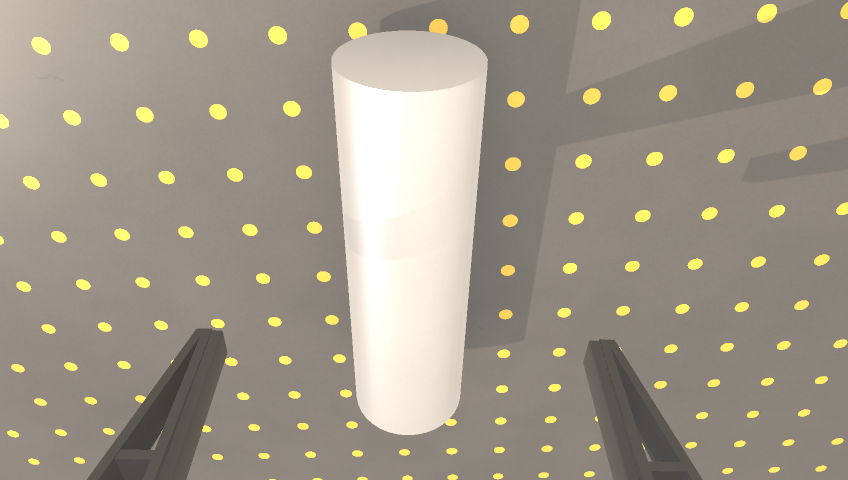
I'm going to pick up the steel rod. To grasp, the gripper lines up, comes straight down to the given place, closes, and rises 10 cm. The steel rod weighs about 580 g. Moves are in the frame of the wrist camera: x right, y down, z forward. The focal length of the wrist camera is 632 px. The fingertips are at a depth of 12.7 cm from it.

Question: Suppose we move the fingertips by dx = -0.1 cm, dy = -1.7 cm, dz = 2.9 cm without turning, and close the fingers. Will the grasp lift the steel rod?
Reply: Yes.

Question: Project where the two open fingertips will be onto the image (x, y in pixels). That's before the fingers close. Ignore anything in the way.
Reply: (258, 252) and (550, 260)

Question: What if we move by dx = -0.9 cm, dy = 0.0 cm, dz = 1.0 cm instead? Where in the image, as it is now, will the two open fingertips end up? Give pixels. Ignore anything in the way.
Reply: (196, 332) and (529, 341)

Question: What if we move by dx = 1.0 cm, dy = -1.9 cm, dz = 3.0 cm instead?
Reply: (303, 245) and (594, 254)
